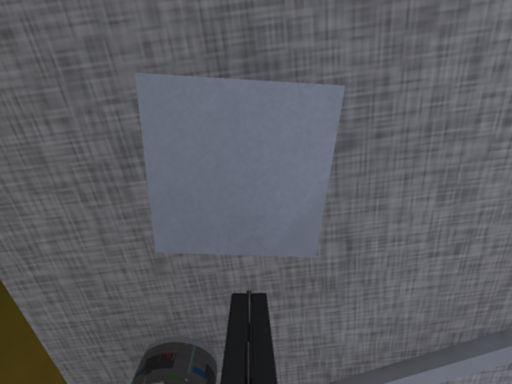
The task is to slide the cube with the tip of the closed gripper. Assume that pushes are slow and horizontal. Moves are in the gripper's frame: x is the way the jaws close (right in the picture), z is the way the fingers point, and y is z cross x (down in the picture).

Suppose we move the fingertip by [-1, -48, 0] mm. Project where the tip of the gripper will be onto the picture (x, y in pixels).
[245, 211]

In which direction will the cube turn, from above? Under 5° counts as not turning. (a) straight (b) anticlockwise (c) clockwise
a
